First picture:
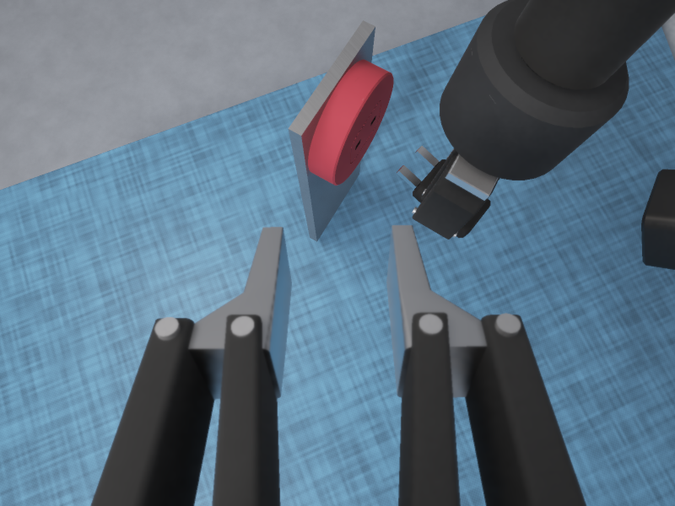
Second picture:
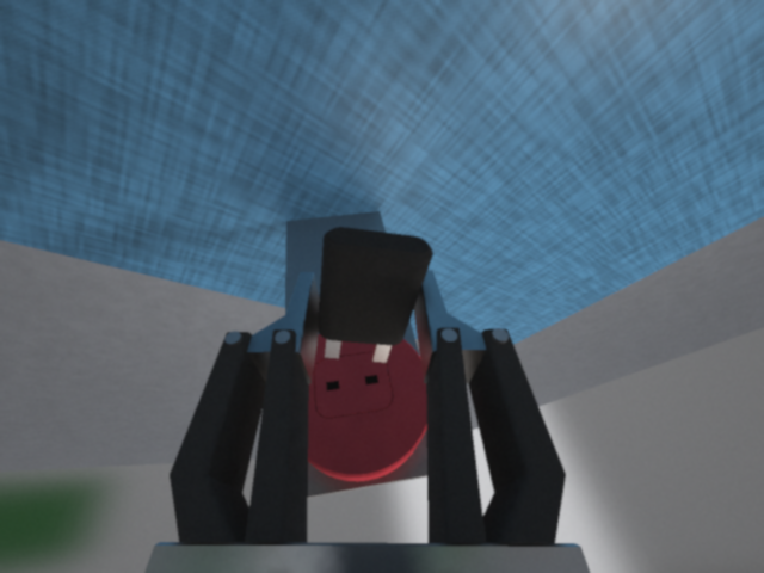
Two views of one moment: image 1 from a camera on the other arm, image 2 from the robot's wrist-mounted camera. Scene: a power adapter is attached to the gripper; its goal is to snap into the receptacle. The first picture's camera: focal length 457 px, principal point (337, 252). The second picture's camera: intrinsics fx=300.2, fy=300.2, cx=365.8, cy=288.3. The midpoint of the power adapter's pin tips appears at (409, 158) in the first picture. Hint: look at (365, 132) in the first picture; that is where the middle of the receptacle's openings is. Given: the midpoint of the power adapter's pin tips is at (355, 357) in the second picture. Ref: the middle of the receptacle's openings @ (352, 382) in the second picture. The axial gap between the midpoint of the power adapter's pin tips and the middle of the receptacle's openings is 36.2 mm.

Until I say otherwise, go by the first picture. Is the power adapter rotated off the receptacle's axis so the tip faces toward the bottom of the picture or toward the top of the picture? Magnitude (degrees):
up, 15°
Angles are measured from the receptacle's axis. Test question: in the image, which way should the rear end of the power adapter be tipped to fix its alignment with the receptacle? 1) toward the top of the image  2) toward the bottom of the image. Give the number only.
1
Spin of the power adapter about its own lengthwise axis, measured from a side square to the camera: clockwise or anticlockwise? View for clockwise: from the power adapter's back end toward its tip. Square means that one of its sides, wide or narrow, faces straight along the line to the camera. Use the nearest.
clockwise
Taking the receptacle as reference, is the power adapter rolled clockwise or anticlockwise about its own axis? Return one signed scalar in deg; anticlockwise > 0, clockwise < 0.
-9
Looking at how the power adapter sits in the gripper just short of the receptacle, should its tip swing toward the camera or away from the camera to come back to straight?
Its tip should swing 5° away from the camera.
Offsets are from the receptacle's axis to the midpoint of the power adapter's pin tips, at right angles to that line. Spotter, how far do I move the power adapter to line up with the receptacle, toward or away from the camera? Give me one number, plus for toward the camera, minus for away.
-2.6 mm
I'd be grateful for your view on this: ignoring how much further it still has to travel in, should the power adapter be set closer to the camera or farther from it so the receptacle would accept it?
farther
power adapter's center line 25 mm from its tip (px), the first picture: (435, 183)
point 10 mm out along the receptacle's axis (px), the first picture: (378, 139)
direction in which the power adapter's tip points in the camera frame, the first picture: [-0.74, -0.68, -0.01]
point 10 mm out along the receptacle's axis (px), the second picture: (351, 376)
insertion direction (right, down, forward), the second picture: [0.01, 0.60, 0.80]
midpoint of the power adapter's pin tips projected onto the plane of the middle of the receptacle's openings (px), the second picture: (358, 384)
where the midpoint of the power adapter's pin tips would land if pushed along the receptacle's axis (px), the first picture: (363, 135)
